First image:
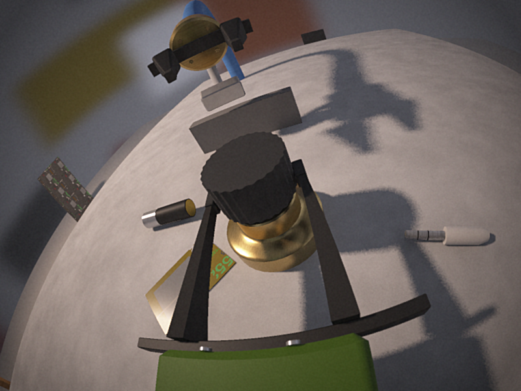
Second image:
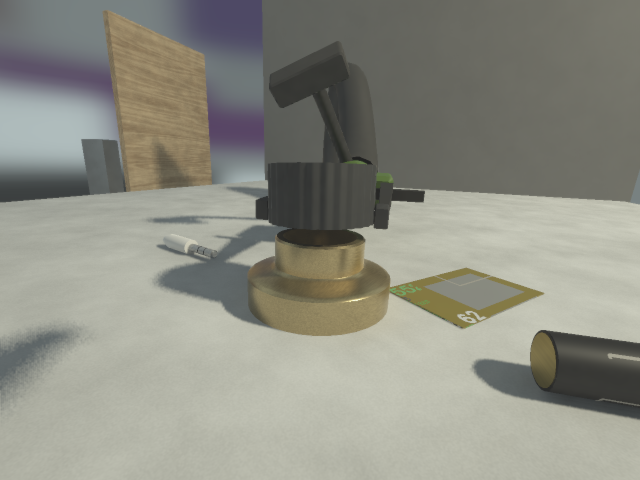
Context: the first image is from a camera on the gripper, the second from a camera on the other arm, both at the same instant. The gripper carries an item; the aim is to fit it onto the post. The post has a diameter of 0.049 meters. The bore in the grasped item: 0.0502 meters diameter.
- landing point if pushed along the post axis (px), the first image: (261, 198)
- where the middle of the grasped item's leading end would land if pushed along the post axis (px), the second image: (320, 235)
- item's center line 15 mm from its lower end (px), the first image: (249, 175)
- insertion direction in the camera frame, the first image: [0.37, 0.68, 0.63]
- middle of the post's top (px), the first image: (261, 198)
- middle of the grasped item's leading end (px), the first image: (257, 190)
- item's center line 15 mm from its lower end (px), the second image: (321, 193)
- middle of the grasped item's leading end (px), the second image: (321, 221)

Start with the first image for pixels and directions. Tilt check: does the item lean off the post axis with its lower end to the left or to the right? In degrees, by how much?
1° left
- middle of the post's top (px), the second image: (320, 235)
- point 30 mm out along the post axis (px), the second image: (322, 179)

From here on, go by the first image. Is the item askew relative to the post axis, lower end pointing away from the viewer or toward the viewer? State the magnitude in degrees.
3° away
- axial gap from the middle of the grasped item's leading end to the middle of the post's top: 7.7 mm
